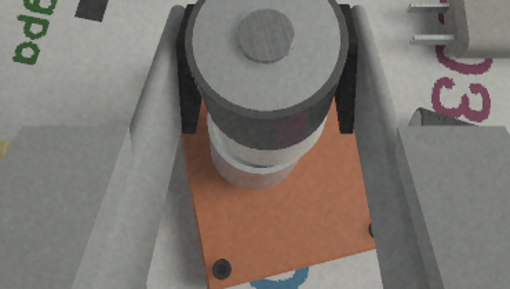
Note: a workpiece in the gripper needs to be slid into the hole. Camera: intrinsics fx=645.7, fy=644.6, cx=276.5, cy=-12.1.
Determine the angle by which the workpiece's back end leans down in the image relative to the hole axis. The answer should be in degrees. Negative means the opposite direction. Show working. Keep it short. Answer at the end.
Tip at [269, 108]
50 mm back along its center line: [266, 37]
If it were straight, that would be at [290, 37]
The difference has a component of 0.5 px down in the image
At about 5.99 px/mm, that's 0.5 / 5.99 = 0.1 mm
Its back end leans asin(0.1 / 50) = 0° that way
Answer: 0
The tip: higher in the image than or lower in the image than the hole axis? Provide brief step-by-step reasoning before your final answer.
Tip at [269, 108], hole at [261, 118]
Gap along the axis ≈ 31.0 mm
Pushed straight in, it lands at [262, 133]
Its miss has a component of 15.0 px down in the image
Scale that way ≈ 3.65 px/mm
Offset = 15.0 / 3.65 = 4.1 mm
Answer: lower
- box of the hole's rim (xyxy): [213, 72, 308, 167]
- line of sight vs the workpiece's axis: 13°
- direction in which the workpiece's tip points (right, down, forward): [0.00, 0.40, 0.92]
